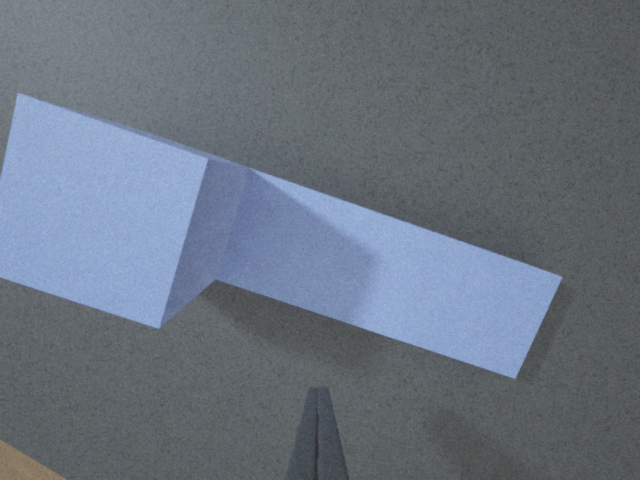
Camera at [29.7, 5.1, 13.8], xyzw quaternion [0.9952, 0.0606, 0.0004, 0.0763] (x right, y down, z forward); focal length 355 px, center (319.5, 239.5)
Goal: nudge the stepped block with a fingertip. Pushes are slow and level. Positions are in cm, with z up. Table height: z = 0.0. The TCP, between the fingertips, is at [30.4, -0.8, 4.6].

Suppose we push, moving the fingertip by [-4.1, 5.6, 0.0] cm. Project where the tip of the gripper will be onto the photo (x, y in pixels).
[184, 181]

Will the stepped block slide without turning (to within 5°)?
Yes

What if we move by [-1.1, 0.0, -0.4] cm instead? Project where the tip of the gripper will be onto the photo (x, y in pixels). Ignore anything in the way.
[282, 387]

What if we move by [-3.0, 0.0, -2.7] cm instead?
[234, 345]

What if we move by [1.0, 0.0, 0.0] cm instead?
[352, 405]
